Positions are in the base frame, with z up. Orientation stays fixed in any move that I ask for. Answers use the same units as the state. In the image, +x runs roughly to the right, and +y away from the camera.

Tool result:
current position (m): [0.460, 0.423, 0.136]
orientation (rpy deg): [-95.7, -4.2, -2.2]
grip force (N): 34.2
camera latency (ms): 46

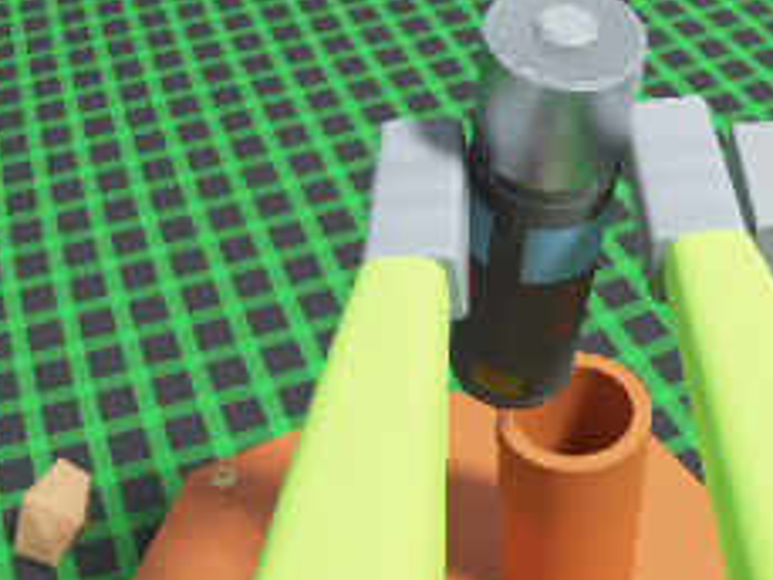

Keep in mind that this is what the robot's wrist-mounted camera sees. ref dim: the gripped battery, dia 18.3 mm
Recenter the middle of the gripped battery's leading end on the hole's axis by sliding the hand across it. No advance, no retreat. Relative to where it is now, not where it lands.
[0.011, 0.006, 0.000]
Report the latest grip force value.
34.2 N
